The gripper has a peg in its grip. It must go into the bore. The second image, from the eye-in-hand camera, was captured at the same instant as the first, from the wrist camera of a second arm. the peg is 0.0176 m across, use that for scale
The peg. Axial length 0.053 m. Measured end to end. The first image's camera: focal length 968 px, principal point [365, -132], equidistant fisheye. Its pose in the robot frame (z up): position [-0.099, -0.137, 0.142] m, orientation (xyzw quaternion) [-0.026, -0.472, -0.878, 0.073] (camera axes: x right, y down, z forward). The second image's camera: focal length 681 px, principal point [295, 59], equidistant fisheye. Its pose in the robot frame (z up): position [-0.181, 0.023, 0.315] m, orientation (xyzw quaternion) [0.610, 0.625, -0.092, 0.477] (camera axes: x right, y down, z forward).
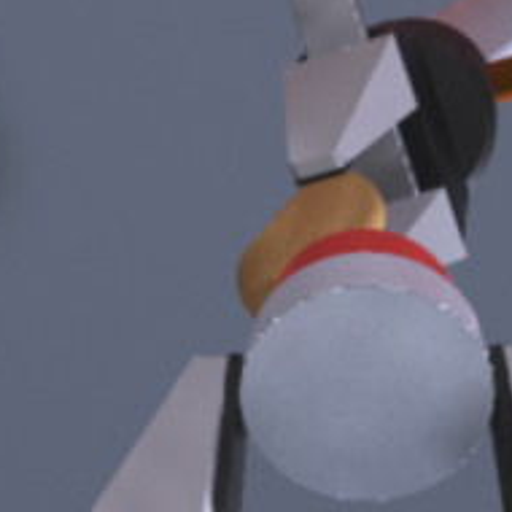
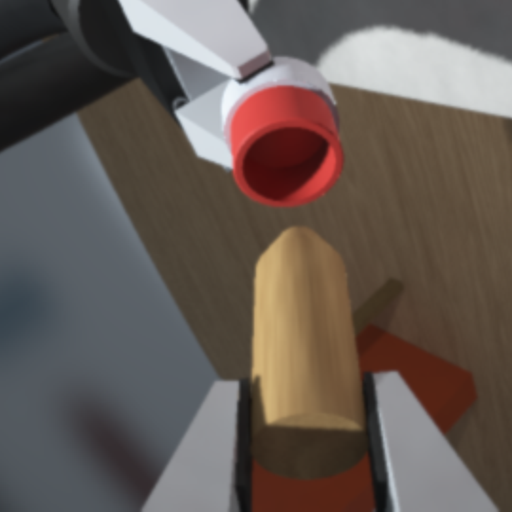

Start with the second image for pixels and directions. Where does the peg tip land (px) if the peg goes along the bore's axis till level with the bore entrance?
[292, 209]

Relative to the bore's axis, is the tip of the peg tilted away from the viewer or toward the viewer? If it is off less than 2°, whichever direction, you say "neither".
away

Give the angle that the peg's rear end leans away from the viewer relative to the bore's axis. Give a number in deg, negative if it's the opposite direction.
-8

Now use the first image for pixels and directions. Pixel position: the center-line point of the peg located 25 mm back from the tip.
[311, 255]

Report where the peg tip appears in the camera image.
[278, 306]

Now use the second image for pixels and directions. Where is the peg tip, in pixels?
[298, 242]

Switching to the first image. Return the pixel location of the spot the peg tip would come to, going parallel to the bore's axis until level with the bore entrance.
[272, 337]

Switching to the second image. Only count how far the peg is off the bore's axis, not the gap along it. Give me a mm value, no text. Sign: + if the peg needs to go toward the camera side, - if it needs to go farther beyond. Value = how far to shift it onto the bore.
12.3

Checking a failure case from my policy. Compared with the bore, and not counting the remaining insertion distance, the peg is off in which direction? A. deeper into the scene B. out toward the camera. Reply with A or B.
A

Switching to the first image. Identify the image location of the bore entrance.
[364, 312]

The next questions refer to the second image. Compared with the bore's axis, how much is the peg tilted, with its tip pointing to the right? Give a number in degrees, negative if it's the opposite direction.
4

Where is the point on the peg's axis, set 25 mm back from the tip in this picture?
[303, 323]

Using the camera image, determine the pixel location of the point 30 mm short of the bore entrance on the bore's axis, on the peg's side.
[308, 266]

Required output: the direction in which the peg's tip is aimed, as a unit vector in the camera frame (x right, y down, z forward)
[-0.03, -0.36, 0.93]

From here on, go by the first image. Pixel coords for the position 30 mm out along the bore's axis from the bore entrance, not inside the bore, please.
[361, 239]

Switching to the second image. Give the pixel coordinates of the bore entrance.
[289, 165]
